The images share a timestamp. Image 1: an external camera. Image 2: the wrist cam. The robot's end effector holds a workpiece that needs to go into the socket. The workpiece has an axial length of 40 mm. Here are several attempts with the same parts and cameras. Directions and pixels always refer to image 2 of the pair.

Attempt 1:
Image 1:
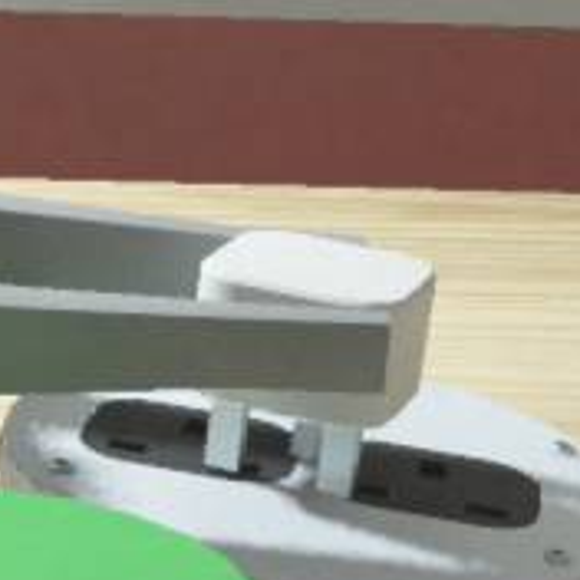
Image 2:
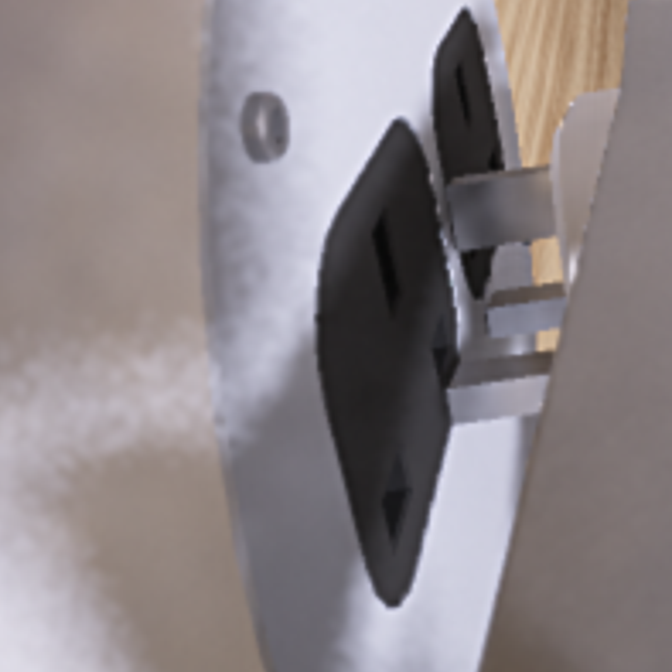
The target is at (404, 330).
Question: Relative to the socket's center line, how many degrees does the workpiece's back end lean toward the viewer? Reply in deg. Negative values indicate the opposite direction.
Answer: 1.1
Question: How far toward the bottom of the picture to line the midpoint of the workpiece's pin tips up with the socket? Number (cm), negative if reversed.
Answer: 0.5
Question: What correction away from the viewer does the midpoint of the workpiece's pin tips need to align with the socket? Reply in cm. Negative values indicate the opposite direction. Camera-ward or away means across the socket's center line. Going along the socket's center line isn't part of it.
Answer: -2.1
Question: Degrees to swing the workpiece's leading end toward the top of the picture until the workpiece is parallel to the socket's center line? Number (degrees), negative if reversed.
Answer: -0.7
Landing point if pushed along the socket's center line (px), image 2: (451, 276)

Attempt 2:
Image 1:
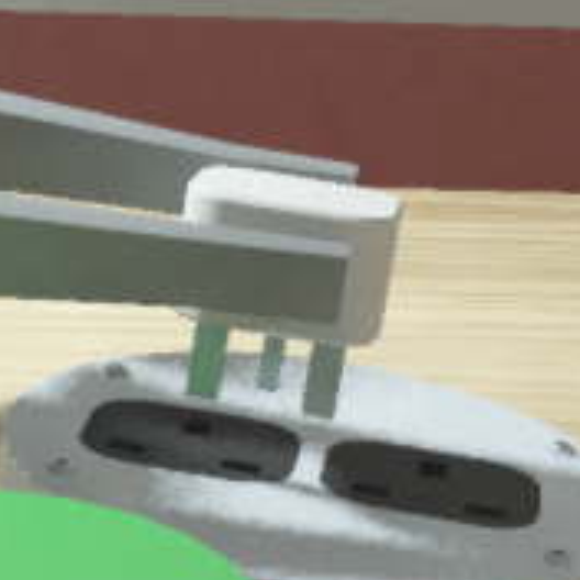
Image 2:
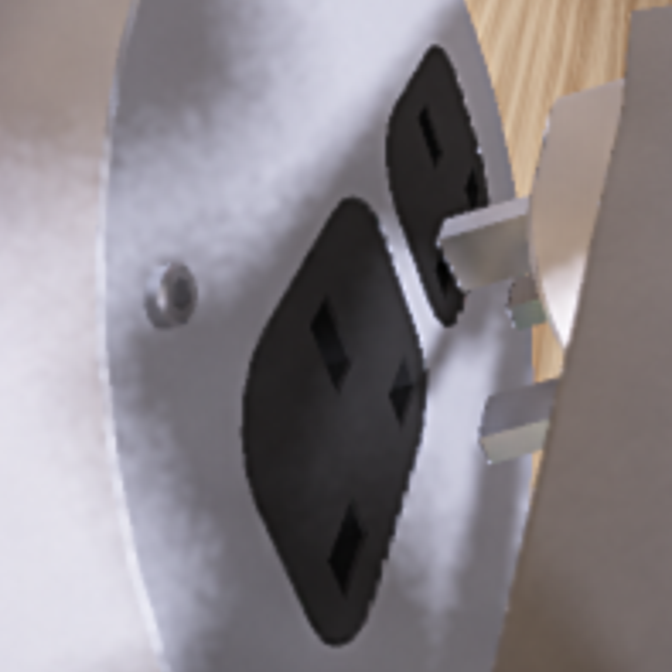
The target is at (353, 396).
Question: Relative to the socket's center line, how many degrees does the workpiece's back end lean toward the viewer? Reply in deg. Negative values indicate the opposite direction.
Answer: 3.5
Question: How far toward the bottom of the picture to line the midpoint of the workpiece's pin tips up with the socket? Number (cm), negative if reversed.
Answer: 0.8
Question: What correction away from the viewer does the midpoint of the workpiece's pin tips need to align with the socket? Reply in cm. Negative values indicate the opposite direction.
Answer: -1.0
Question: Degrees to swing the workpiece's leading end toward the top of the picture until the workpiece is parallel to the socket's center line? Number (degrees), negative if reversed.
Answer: 4.9
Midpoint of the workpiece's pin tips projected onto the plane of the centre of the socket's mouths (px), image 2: (384, 320)

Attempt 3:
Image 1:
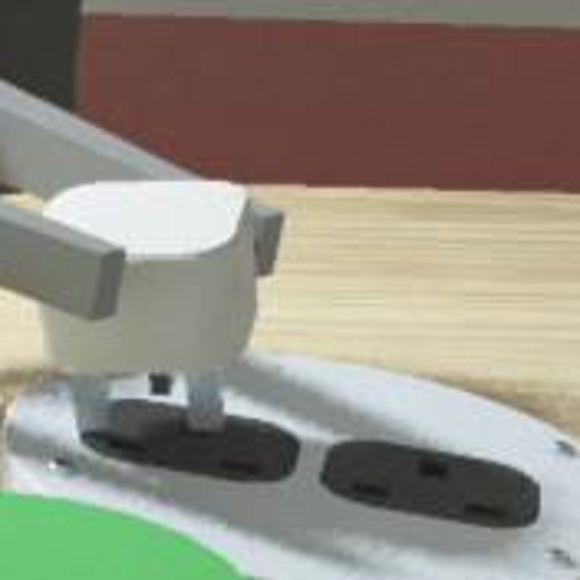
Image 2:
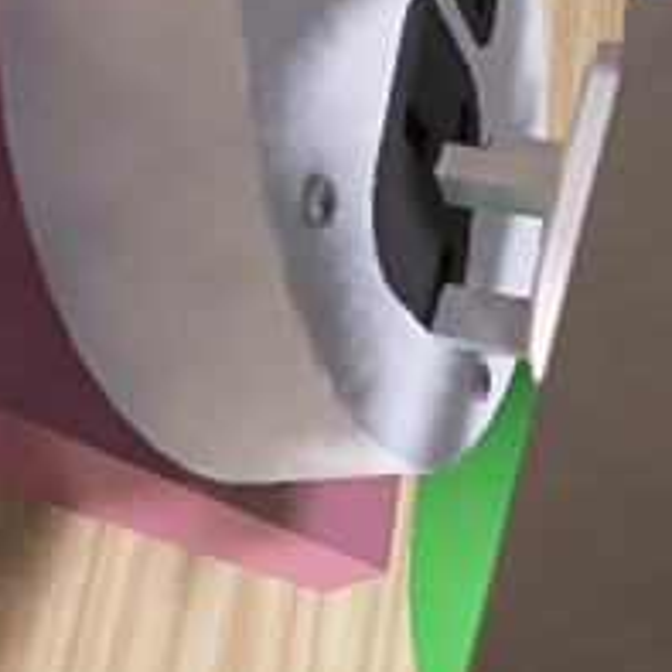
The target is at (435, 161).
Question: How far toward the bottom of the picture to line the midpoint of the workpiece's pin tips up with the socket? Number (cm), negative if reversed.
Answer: -0.5
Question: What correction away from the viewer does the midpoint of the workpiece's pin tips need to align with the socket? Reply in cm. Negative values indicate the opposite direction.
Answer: 0.7
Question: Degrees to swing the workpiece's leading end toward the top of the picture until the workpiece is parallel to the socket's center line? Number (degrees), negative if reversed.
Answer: -13.5
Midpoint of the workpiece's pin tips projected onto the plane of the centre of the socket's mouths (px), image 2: (418, 203)

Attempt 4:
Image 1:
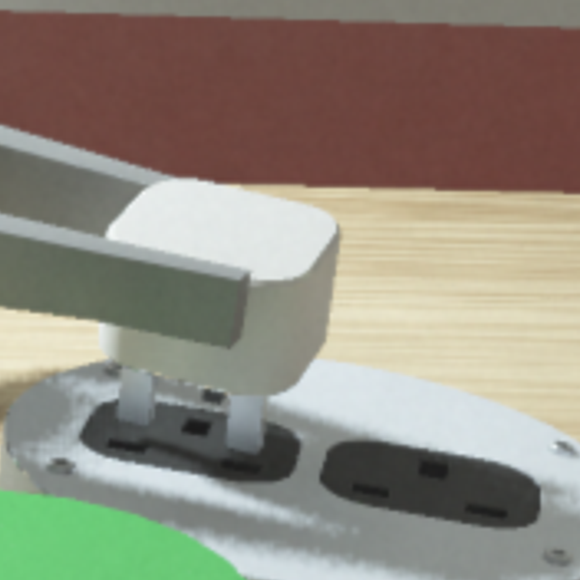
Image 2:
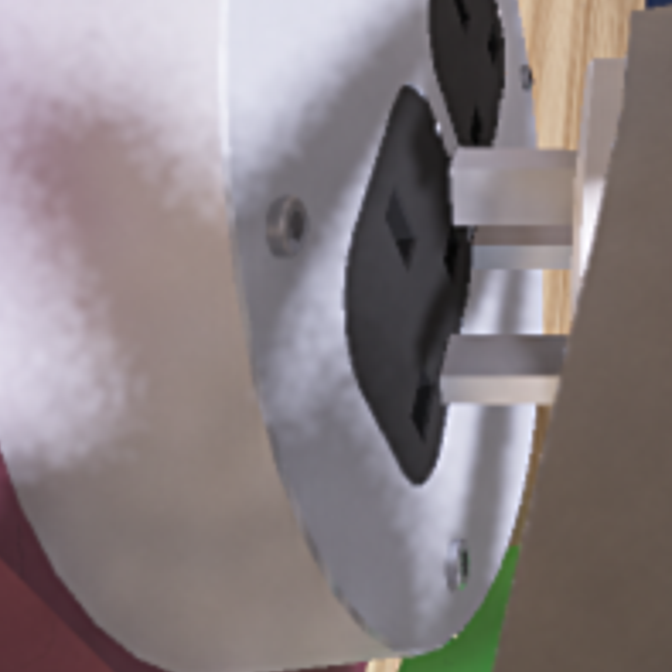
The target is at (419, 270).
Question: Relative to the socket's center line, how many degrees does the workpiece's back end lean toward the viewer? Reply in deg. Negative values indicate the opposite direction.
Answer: -6.9
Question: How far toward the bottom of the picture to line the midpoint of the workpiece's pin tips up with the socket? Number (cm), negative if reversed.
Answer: 0.3
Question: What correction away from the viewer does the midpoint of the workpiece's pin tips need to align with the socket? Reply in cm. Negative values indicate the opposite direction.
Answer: 0.1
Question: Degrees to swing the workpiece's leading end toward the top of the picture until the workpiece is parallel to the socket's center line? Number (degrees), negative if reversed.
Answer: -7.2
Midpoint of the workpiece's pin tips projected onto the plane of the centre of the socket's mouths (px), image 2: (414, 243)
